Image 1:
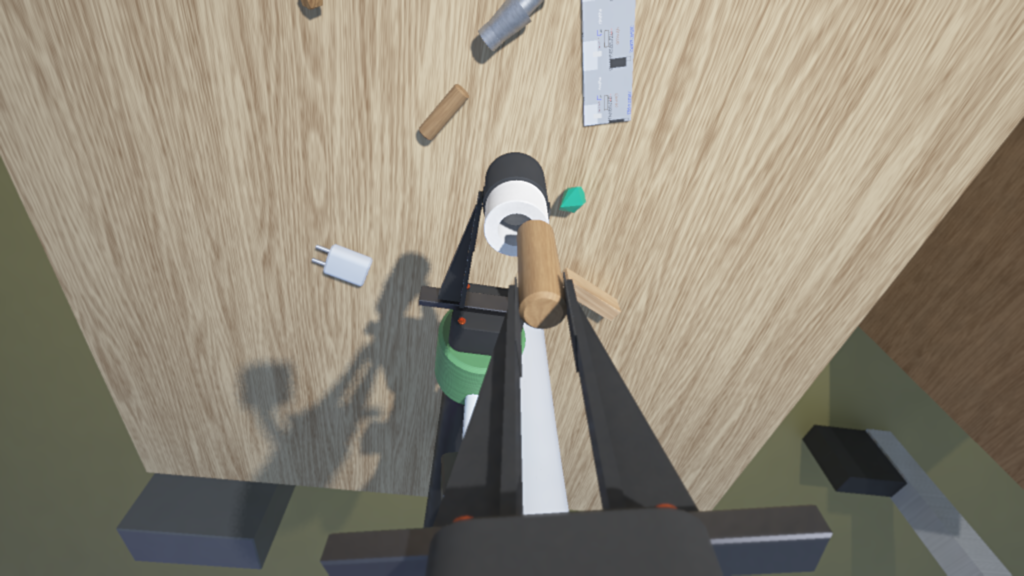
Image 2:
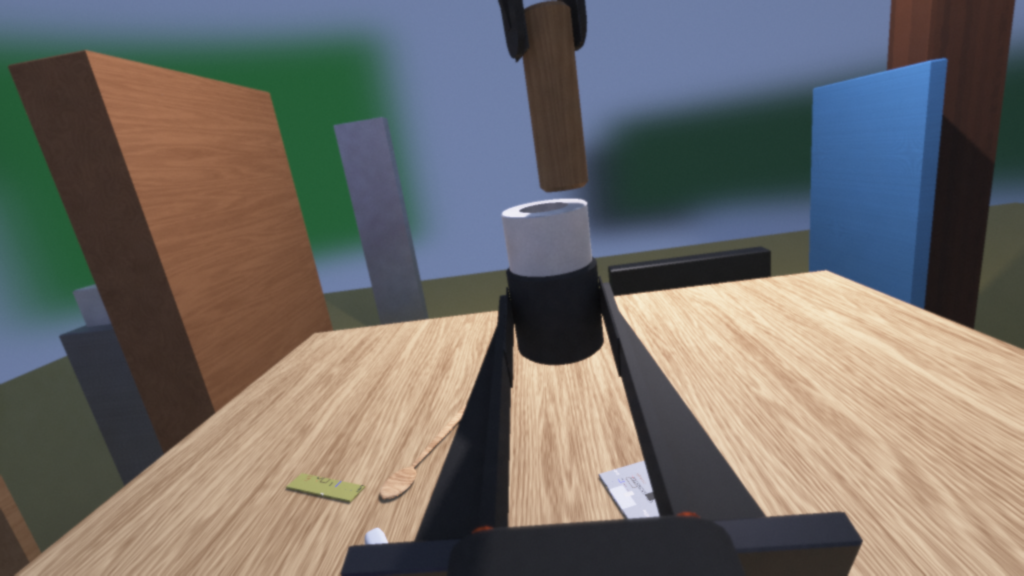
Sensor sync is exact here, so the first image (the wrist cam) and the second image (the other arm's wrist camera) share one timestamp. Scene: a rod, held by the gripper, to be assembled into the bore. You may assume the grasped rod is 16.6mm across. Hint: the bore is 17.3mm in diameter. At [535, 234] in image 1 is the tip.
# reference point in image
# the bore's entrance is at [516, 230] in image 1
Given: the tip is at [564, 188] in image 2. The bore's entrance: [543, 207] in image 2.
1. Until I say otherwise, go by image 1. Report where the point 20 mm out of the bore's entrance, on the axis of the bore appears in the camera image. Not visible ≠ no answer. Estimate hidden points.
[517, 254]
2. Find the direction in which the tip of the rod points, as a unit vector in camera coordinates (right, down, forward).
[0.00, -0.57, 0.82]
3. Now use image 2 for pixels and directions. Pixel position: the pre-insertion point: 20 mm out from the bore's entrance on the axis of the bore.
[536, 147]
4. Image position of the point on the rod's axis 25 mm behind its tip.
[555, 112]
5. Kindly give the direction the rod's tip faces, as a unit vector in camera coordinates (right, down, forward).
[0.15, 0.95, 0.27]
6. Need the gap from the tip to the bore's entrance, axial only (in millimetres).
5.0
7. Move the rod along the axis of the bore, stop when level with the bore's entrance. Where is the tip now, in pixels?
[566, 203]
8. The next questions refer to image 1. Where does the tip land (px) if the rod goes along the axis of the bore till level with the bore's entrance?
[534, 228]
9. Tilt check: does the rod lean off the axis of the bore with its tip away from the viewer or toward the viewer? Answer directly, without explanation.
away
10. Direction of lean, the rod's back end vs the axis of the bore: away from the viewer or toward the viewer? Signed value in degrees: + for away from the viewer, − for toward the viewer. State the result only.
-3
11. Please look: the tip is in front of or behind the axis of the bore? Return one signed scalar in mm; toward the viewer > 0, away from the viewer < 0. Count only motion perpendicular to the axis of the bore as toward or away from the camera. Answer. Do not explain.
0.1
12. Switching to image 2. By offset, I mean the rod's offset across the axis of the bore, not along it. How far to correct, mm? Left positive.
7.9 mm
